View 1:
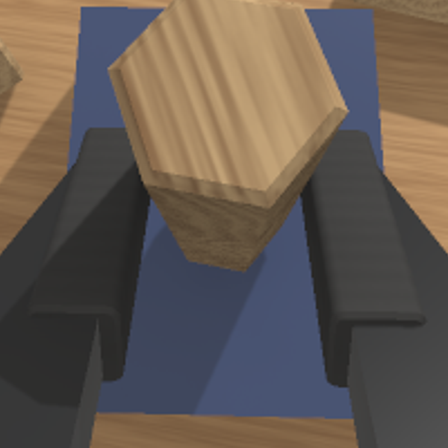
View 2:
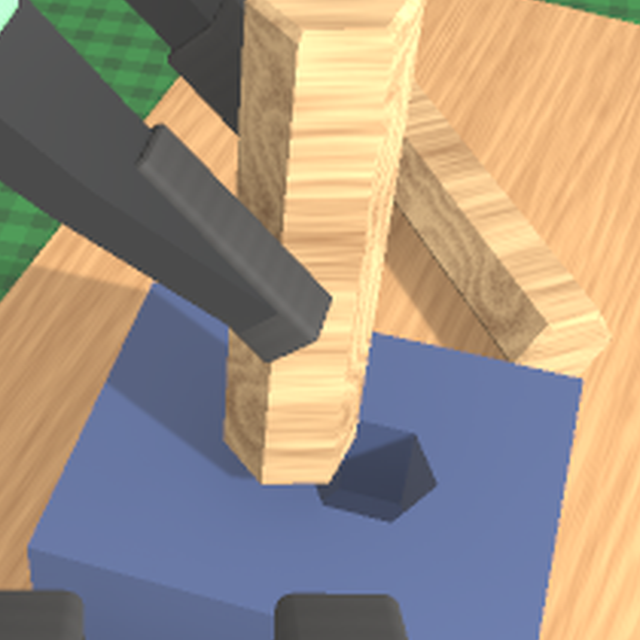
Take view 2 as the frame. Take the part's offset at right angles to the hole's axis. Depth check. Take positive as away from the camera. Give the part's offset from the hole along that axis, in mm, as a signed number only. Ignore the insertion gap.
+0.9
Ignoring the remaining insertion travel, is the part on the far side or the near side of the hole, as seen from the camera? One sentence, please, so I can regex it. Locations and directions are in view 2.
It is on the far side.
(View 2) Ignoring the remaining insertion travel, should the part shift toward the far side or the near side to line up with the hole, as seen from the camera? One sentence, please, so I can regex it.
It should shift toward the near side.
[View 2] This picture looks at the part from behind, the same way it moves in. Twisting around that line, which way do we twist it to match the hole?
Clockwise.
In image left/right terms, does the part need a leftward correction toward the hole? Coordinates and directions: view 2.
No
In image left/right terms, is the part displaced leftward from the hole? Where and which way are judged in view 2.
Yes
